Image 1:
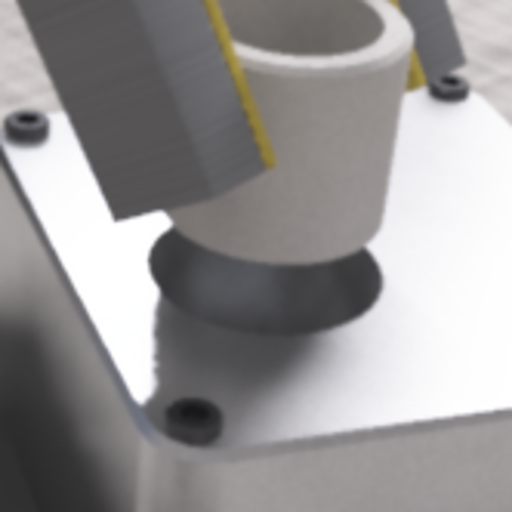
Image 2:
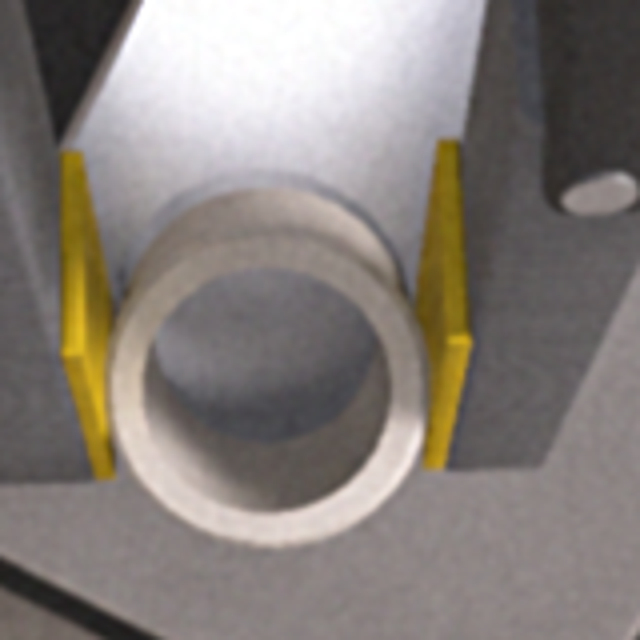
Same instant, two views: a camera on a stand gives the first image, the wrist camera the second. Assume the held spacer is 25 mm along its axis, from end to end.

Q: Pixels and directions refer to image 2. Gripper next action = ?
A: It's lined up and straight, so push it straight in.
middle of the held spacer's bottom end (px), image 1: (271, 203)
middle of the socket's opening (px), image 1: (264, 268)
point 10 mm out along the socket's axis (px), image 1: (273, 198)
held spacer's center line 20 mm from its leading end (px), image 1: (289, 53)
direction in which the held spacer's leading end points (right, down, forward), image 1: [-0.08, 0.82, 0.56]
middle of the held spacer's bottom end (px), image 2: (265, 335)
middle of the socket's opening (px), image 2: (261, 322)
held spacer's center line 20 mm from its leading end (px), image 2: (266, 381)
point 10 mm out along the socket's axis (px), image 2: (261, 342)
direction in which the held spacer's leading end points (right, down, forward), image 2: [0.00, -0.36, 0.93]
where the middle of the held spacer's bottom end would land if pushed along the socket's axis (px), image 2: (264, 317)
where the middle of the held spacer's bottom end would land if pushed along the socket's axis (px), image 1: (263, 265)
